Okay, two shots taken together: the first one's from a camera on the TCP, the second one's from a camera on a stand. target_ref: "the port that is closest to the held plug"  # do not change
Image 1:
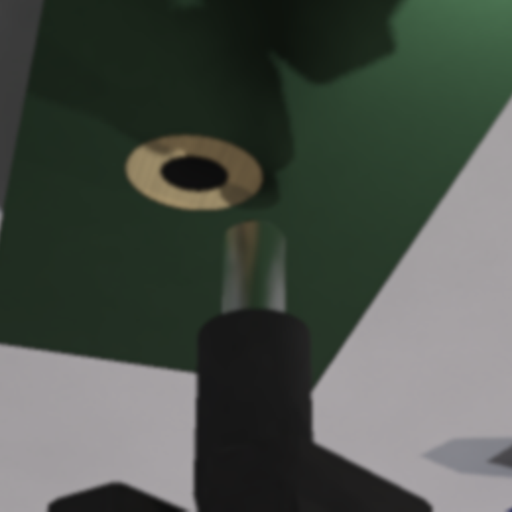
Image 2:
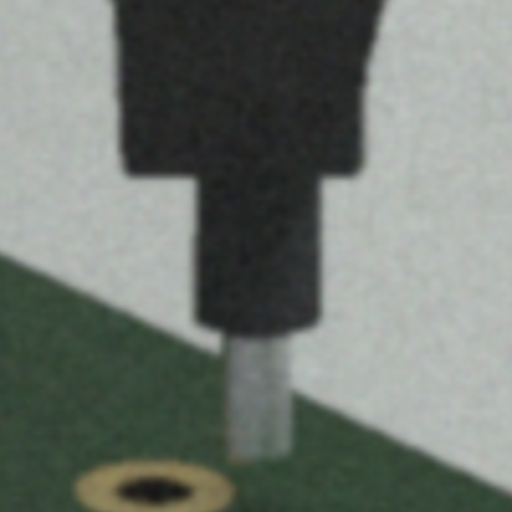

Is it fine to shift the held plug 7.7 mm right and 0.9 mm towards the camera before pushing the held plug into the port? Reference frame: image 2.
Not yet. That move goes the wrong way. Tilt the held plug's tail end 6° towards the camera, pivoting on its tip. Shift the held plug 7.7 mm left and 0.9 mm towards the camera. Then slide it straight in.
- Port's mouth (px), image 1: [194, 173]
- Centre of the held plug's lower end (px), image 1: [254, 231]
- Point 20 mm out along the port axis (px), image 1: [170, 382]
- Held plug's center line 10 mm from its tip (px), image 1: [254, 327]
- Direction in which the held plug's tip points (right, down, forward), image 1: [-0.05, -0.74, 0.67]
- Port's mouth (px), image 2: [154, 491]
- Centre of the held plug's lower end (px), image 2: [255, 459]
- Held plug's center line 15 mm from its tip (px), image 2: [257, 269]
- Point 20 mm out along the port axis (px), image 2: [158, 246]
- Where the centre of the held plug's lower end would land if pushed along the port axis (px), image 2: [254, 489]
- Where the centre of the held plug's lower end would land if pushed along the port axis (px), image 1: [255, 208]
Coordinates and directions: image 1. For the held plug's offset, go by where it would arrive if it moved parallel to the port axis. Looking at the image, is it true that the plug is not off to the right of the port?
No
